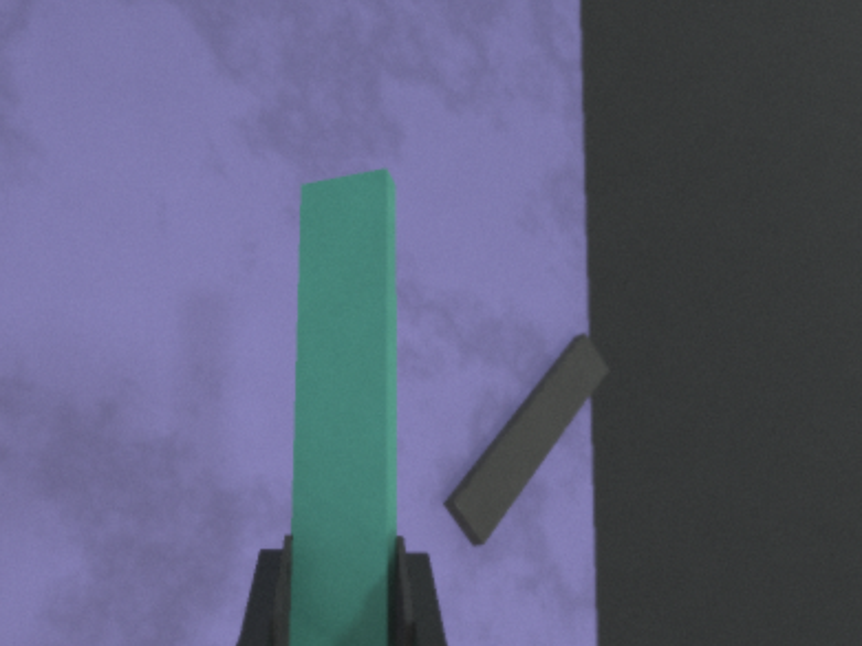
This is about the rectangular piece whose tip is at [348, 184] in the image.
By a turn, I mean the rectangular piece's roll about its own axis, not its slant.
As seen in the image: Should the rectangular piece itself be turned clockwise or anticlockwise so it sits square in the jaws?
Clockwise
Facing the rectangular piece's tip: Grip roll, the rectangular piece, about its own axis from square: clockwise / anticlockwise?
Clockwise
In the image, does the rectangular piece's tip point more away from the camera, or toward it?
Away
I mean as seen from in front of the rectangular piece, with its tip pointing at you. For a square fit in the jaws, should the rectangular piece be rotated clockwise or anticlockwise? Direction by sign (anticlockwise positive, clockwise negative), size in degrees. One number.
20
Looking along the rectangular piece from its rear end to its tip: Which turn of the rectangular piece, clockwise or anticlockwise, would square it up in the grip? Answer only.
Clockwise
